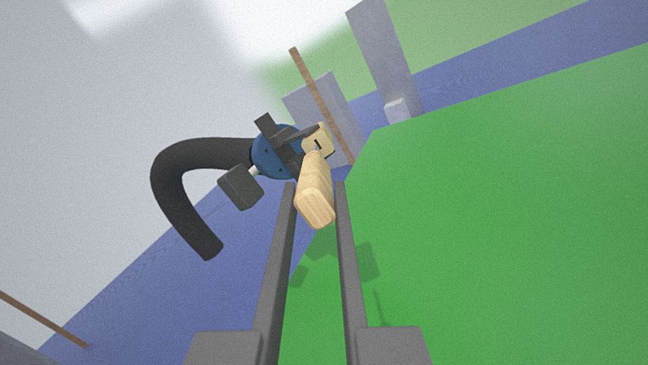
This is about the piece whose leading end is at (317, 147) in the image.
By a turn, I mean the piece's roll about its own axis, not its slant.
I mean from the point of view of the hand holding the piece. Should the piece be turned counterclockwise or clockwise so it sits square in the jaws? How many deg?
Clockwise, 31°
